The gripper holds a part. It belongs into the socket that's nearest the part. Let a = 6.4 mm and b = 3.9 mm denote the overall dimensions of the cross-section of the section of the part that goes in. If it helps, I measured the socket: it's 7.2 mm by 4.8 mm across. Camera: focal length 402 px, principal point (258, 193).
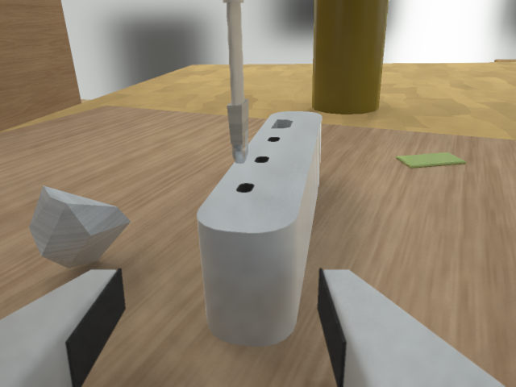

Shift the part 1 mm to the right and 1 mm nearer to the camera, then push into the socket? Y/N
No. That move goes the wrong way. Shift the part 1 mm to the right and 1 mm further from the camera. Then guide it straight in.
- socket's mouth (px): (245, 187)
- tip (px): (240, 161)
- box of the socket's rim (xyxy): [236, 183, 254, 192]
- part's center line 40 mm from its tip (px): (233, 6)
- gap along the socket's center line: 9 mm
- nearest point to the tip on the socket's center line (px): (244, 159)
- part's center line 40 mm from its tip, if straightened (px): (233, 6)
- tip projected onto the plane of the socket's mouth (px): (242, 189)
